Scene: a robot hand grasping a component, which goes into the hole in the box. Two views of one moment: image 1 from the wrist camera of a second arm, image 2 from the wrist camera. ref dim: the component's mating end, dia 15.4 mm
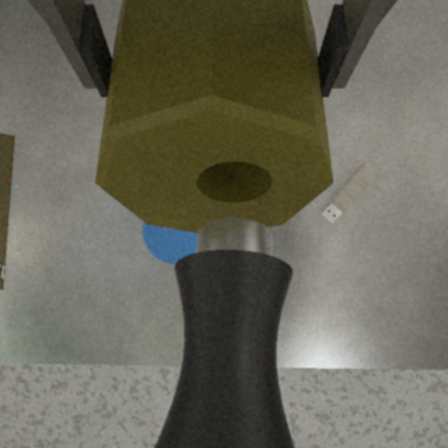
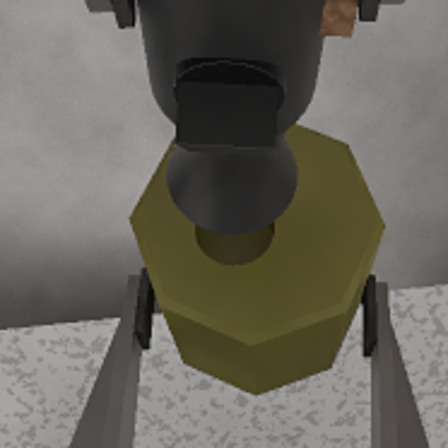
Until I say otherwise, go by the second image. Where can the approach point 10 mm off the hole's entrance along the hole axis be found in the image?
x=232, y=207
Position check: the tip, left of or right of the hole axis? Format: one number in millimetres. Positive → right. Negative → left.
0.2
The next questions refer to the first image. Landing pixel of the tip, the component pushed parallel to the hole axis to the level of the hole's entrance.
x=234, y=188
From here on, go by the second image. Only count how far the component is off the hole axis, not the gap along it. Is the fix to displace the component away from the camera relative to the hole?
No
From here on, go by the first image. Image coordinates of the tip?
x=235, y=233
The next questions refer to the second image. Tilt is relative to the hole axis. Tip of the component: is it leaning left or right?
Left.
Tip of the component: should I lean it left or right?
Right.
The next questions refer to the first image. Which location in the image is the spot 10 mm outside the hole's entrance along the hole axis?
x=234, y=225
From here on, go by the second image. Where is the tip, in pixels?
x=232, y=195
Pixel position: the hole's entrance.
x=234, y=228
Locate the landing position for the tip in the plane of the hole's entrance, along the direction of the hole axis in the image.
x=234, y=218
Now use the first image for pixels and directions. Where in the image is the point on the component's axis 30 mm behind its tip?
x=228, y=384
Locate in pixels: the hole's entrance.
x=234, y=183
